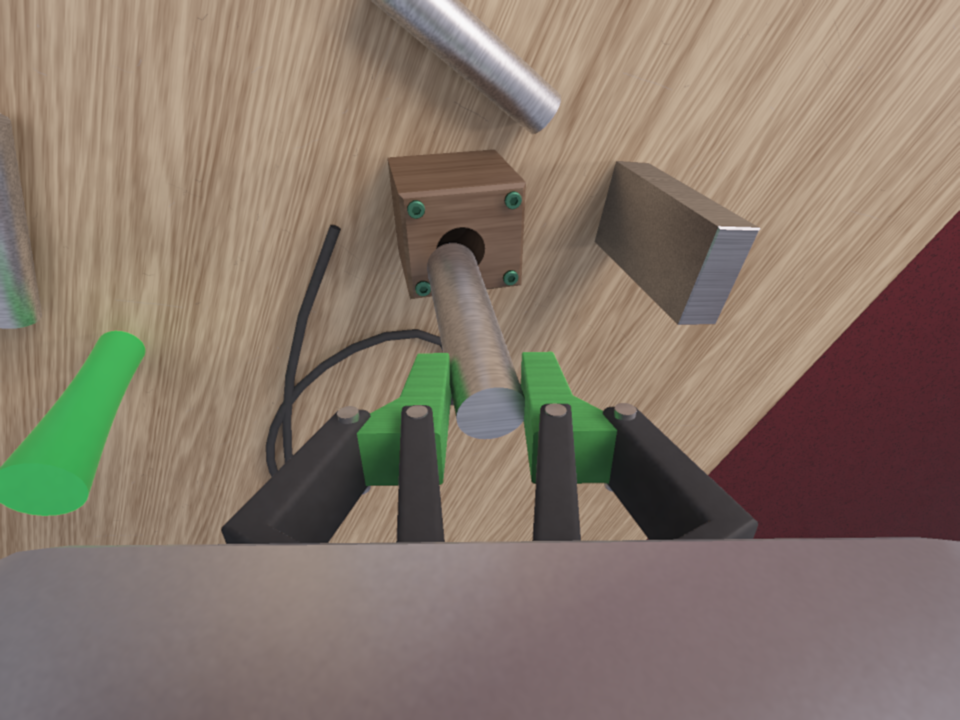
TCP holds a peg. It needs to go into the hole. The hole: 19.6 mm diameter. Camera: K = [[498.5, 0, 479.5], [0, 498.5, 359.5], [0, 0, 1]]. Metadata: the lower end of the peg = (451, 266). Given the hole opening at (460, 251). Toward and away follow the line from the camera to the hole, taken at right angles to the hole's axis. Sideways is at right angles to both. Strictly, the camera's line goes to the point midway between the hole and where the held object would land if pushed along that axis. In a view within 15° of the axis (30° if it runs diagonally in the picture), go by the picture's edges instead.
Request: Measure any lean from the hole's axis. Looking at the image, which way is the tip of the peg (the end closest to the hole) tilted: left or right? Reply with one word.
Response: right
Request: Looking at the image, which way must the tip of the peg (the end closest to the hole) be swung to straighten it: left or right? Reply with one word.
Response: left
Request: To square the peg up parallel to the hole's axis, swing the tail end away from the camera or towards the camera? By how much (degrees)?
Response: 1° towards
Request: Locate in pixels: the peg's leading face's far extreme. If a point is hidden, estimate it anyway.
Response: (460, 285)
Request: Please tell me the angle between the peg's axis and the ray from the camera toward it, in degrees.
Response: 29
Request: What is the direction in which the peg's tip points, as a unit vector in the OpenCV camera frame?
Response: [-0.18, -0.63, 0.76]
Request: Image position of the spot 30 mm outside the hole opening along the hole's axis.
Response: (478, 288)
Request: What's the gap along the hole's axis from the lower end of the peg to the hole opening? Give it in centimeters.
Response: 0.73 cm
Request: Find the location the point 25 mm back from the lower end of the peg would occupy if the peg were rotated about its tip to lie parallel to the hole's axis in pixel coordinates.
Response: (465, 299)
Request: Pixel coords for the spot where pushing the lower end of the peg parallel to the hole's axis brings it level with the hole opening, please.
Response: (448, 257)
